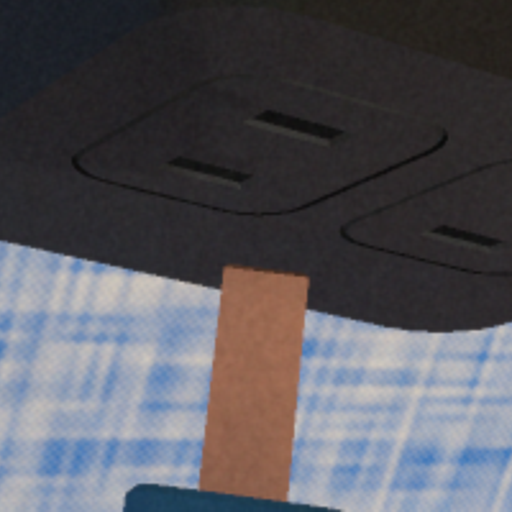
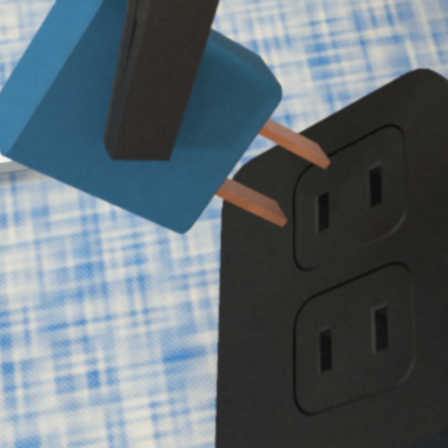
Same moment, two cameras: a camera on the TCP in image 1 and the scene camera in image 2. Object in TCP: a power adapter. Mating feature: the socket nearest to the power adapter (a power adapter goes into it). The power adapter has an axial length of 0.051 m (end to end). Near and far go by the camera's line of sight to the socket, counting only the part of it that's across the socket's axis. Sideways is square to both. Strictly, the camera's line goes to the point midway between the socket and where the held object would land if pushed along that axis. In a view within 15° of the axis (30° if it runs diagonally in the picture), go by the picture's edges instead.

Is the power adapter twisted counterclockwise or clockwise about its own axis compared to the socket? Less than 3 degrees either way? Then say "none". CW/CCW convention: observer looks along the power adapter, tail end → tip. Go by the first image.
Counterclockwise
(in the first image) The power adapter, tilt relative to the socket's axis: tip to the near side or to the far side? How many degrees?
Near side, 1 degree
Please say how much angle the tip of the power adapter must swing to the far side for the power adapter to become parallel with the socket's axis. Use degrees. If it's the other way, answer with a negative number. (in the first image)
1
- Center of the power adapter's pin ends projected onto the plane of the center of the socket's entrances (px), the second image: (344, 208)
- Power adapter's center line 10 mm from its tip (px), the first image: (250, 422)
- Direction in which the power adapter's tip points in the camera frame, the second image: [0.75, 0.34, 0.57]
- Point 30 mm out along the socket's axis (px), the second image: (221, 133)
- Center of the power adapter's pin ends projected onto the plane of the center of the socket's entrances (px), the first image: (266, 159)
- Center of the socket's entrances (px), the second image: (347, 198)
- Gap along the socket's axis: 10.9 mm
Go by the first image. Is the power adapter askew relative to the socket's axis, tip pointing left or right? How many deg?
Right, 5 degrees
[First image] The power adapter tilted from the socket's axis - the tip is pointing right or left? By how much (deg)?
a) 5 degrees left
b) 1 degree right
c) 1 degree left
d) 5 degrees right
d
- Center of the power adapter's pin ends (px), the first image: (264, 291)
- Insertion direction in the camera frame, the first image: [0.05, -0.88, 0.48]
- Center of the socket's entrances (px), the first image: (253, 151)
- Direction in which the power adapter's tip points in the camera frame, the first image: [0.13, -0.88, 0.45]
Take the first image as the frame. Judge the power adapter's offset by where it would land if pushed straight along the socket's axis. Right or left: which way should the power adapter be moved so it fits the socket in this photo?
left
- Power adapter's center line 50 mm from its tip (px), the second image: (48, 58)
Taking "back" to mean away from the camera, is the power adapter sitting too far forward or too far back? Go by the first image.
too far back
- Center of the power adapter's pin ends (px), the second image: (301, 186)
